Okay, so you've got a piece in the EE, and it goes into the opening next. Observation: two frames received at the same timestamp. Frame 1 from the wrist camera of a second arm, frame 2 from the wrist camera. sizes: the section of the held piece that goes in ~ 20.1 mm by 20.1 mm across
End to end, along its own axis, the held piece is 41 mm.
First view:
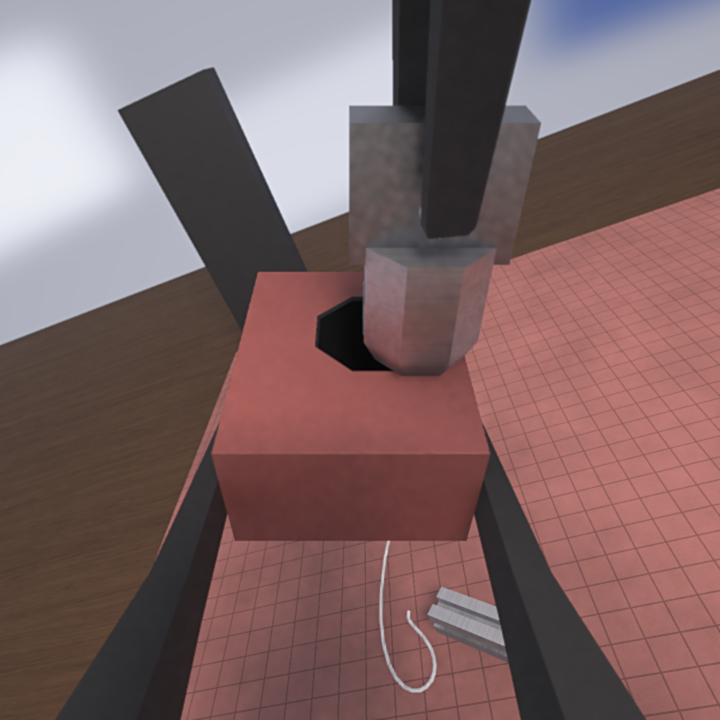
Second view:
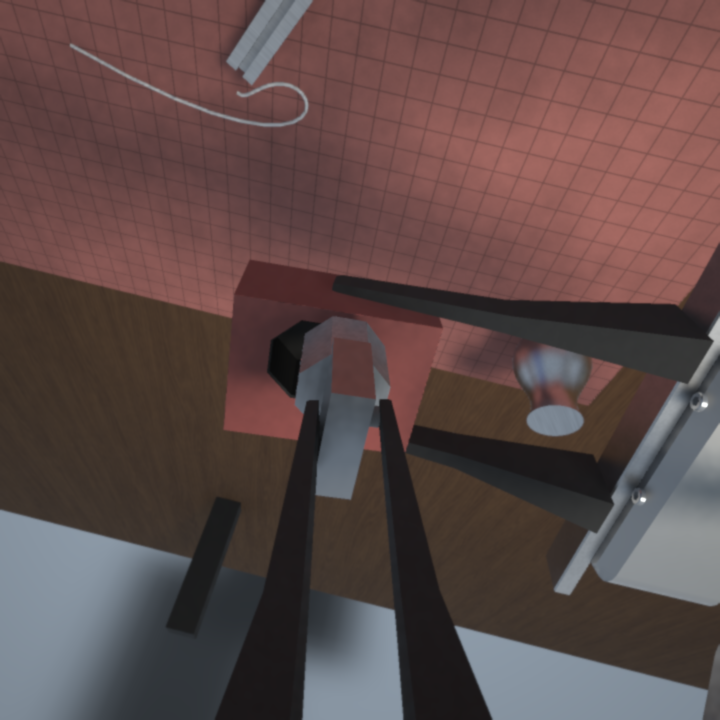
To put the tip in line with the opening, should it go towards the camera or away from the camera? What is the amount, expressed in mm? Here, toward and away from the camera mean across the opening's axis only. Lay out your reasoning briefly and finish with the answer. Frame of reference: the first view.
The first view: tip at (416,348), opening at (377,330)
The second view: tip at (342,345), opening at (314,363)
Let g be the gap along the axis, d the offset away from the first view's camera, and s the offset to the right in the first view
s ≈ 7.8 mm
In the first view it looks -3.0 mm out along the axis: 0.8 g + 0.6 d - 0.03 s = -3.0
In the second view it looks 6.8 mm across the axis (right is positive): -0.98 d + 0.17 s = 6.8
Solving: g = 0.7 mm, d = -5.6 mm
Answer: 5.6 mm away

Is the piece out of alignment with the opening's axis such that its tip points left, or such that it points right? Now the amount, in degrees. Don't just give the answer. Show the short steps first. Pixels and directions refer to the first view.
Tip at (416,348)
20 mm back along its center line: (426,253)
If it were straight, that would be at (426,253)
The difference has a component of 0.0 px left
At about 6.16 px/mm, that's 0.0 / 6.16 = 0.0 mm
Its rear end leans asin(0.0 / 20) = 0° that way
Answer: 0°

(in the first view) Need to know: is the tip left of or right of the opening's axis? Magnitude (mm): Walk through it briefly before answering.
Tip at (416,348), opening at (377,330)
Gap along the axis ≈ 0.7 mm
Pushed straight in, it lands at (416,351)
Its miss has a component of 40.3 px right
Scale that way ≈ 5.18 px/mm
Offset = 40.3 / 5.18 = 7.8 mm
Answer: 7.8 mm right
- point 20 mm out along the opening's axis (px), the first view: (380,238)
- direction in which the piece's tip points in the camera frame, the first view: [0.00, 0.76, 0.65]
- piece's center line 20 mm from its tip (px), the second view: (342,387)
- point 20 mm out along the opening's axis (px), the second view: (309,407)
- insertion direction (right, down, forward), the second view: [-0.01, -0.51, 0.86]
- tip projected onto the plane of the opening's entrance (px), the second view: (342,344)

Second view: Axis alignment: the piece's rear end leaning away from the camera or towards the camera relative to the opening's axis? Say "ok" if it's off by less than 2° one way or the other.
ok

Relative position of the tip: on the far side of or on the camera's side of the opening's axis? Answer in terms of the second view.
camera's side

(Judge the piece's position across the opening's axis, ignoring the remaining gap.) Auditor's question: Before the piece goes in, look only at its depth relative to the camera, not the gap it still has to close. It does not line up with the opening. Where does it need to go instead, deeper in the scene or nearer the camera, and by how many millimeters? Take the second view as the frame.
Deeper in the scene, 6.4 mm
